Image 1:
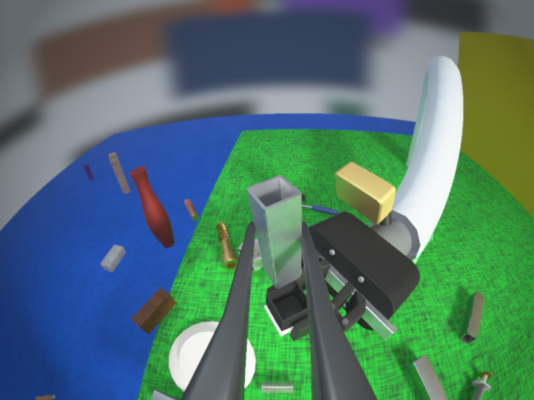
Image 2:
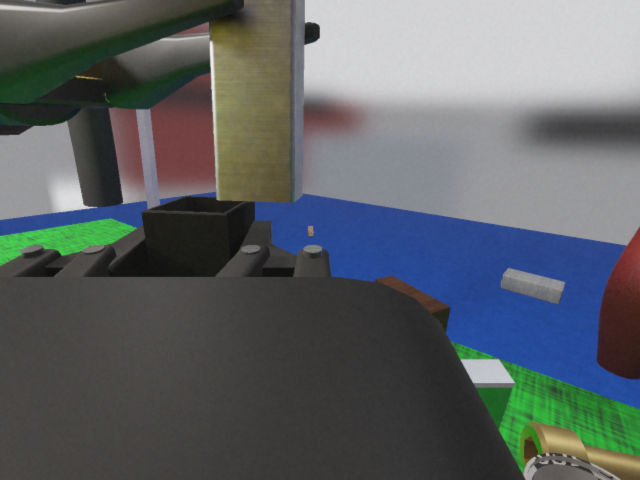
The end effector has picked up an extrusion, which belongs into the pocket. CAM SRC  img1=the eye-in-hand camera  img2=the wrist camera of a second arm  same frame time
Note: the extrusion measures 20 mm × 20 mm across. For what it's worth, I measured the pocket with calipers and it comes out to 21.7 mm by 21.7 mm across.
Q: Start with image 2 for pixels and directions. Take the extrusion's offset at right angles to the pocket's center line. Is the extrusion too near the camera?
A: Yes
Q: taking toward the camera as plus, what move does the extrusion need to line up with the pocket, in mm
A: -12.1 mm
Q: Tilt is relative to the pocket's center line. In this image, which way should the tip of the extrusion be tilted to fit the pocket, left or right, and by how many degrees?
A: Right, 2 degrees
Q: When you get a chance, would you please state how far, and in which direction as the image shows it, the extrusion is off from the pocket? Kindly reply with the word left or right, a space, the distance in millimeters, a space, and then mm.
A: right 17.1 mm
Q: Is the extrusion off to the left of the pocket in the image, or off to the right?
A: It's off to the right.
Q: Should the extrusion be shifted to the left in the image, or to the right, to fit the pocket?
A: It should be shifted to the left.
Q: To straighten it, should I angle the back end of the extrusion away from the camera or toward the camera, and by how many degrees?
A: Toward the camera, 4 degrees
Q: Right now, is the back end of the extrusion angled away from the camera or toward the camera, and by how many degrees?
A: Away from the camera, 4 degrees
